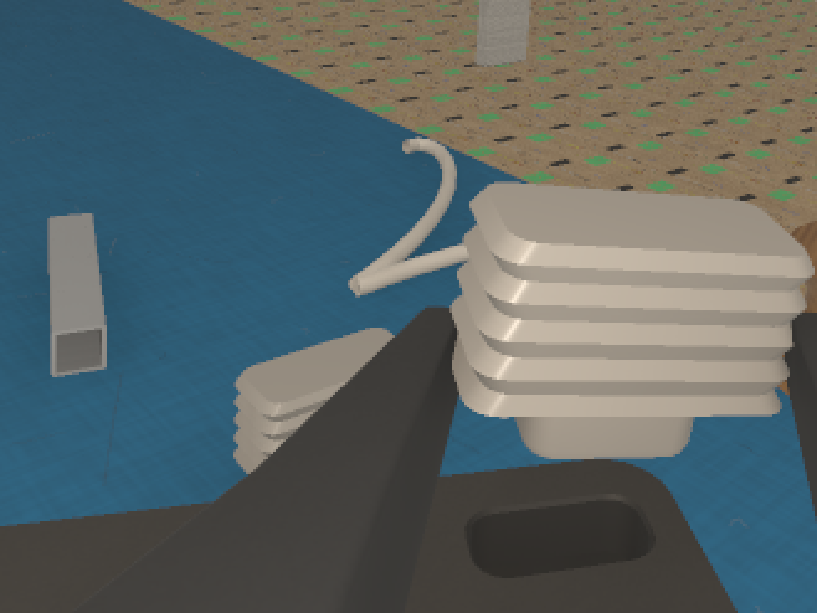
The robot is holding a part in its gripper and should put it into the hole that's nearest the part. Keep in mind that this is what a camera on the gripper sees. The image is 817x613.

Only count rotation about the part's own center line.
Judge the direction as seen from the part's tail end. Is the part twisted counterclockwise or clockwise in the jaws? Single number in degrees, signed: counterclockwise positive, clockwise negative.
20

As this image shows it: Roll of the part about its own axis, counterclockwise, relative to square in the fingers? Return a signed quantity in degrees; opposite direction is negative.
20
